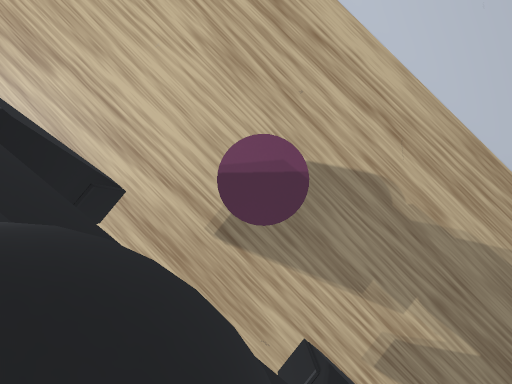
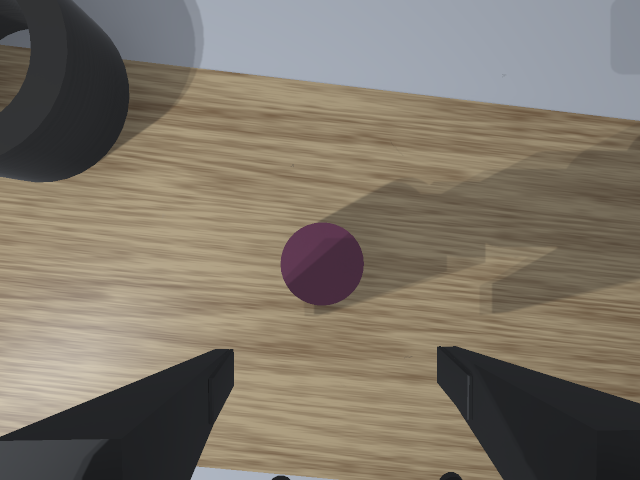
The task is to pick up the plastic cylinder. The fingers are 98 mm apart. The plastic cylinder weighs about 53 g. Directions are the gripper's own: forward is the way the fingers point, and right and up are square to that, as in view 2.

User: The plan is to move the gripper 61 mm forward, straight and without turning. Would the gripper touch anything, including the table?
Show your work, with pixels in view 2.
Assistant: Path of the gripper's tip: [336, 365] to [329, 327]
Height above the table: 46 mm to -16 mm
After 46 mm, a finger hits the table at [410, 319].
Answer: Yes.

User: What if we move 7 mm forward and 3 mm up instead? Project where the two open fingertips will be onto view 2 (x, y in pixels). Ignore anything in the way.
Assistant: [237, 355] and [431, 352]

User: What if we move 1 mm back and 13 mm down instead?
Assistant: [234, 394] and [436, 391]

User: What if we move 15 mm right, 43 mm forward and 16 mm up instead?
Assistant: [276, 311] and [434, 309]

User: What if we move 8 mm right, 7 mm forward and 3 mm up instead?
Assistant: [253, 354] and [446, 352]

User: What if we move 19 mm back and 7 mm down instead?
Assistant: [222, 402] and [454, 398]
